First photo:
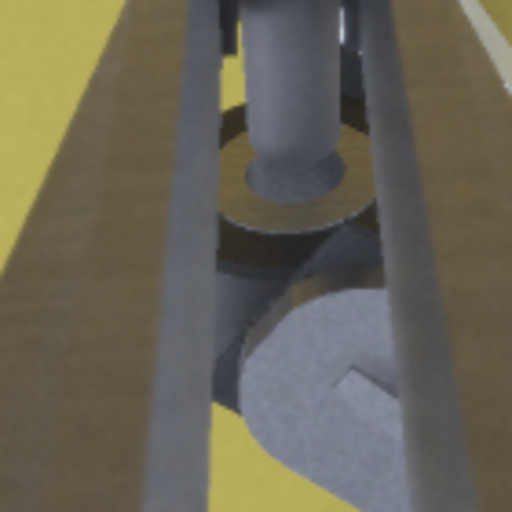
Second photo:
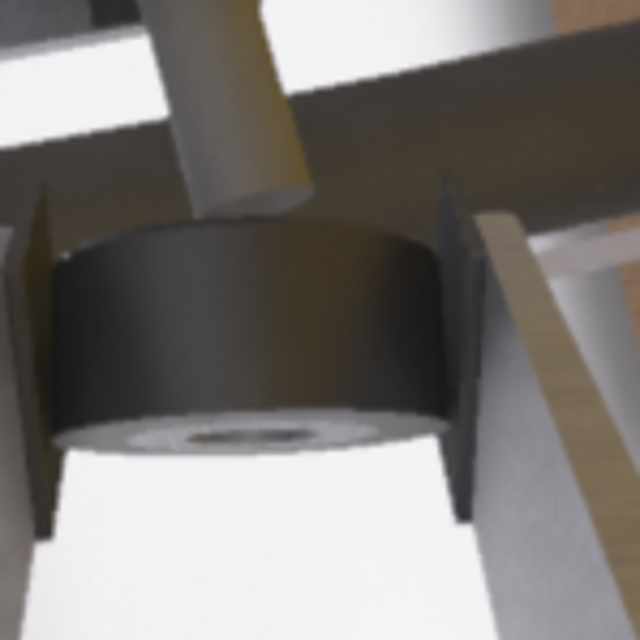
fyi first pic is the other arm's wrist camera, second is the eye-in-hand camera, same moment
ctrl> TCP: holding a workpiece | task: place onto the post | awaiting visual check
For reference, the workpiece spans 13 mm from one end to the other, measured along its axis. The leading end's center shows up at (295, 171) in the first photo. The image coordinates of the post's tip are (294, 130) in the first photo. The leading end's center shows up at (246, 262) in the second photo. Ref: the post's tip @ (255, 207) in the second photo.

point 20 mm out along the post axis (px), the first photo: (299, 257)
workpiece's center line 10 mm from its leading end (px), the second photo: (251, 393)
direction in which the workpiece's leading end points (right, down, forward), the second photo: [-0.05, -0.98, 0.22]
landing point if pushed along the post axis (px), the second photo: (233, 213)
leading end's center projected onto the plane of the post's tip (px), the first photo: (294, 144)
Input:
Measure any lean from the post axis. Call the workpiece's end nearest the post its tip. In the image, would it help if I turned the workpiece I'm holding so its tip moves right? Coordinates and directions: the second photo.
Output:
No
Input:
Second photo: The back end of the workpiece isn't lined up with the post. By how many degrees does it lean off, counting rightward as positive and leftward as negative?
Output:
-13.0°
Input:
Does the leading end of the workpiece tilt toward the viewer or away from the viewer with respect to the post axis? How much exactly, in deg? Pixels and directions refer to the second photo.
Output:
2.8 degrees away
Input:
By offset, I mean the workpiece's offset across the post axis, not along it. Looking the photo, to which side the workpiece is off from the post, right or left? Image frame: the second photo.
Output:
Left
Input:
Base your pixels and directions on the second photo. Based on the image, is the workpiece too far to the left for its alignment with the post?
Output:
Yes
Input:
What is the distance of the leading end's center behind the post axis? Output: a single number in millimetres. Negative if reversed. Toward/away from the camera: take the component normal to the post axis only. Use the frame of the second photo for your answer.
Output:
0
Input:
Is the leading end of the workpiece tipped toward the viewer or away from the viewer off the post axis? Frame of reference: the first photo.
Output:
away
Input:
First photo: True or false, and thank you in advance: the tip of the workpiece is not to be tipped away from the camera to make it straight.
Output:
True
